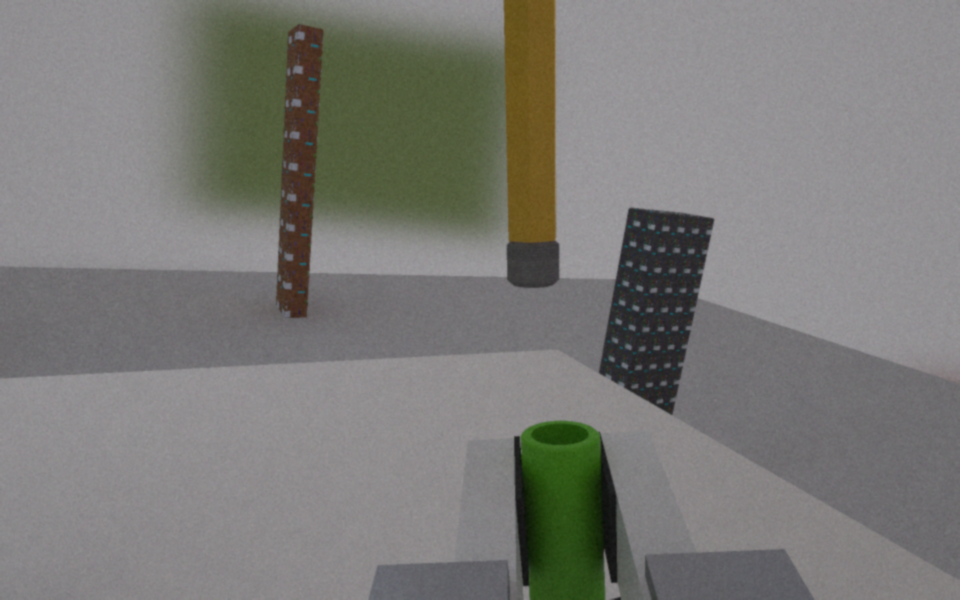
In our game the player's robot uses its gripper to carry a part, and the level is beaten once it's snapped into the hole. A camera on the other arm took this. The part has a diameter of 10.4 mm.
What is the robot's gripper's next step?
Tilt the part's rear end 2° to the left and 4° further from the camera, pivoting on its leading end. Shift the part 3.9 mm to the right and 3.9 mm nearer to the camera. Then slide it straight in.
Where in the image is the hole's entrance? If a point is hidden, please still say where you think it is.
[559, 433]
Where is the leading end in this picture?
[533, 283]
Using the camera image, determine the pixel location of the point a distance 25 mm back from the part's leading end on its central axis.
[531, 155]
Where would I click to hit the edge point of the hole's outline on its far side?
[558, 423]
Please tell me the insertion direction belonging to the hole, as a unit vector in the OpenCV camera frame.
[0.06, 0.99, 0.14]
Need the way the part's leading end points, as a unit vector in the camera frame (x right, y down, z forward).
[0.03, 0.98, 0.22]
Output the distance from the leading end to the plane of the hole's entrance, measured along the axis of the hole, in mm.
30.0 mm
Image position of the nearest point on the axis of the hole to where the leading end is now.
[553, 285]
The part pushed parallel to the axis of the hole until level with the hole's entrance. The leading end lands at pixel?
[540, 427]
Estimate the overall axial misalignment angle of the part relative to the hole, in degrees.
5°
